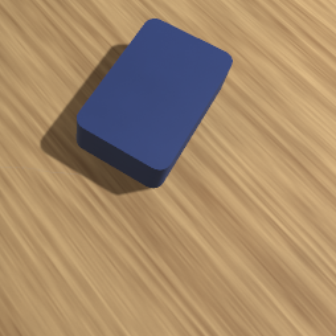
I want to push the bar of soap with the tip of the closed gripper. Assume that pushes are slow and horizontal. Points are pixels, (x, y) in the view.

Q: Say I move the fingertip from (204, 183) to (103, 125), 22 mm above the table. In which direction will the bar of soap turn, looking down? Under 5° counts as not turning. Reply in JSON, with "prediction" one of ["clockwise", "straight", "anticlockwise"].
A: {"prediction": "clockwise"}
